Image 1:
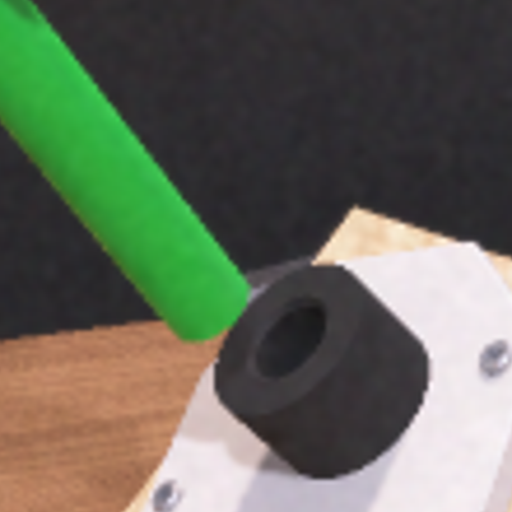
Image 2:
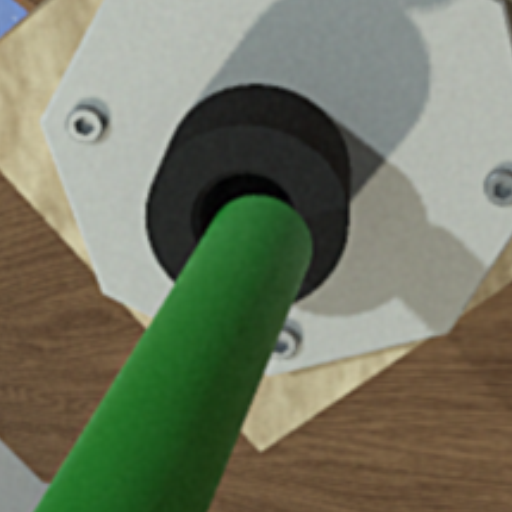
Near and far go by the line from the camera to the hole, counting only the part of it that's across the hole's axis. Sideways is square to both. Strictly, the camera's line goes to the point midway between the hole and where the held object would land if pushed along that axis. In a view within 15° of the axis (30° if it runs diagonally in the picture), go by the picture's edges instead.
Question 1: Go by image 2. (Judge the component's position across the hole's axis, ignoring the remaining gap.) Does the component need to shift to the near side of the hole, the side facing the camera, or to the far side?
far
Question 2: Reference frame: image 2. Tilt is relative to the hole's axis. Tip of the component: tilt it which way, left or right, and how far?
8° to the left
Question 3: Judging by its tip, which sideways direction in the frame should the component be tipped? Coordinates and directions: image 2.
Left
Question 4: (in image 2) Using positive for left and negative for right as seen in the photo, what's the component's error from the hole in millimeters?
-2.5 mm
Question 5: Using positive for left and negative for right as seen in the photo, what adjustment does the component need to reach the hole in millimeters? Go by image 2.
+2.5 mm
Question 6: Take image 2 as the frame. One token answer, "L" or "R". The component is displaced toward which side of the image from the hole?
R
